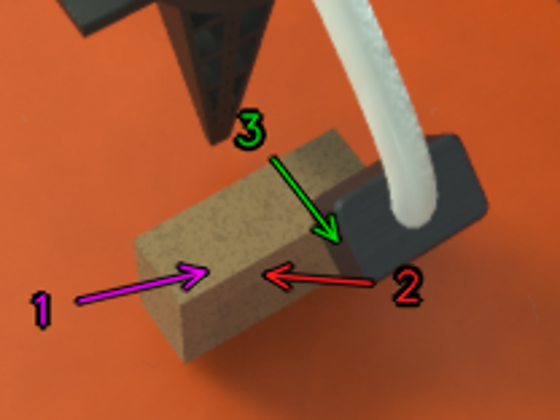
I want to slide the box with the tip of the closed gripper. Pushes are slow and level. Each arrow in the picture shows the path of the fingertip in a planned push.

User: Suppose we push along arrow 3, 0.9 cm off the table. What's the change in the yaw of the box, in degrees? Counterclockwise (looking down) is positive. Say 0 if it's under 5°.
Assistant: -30
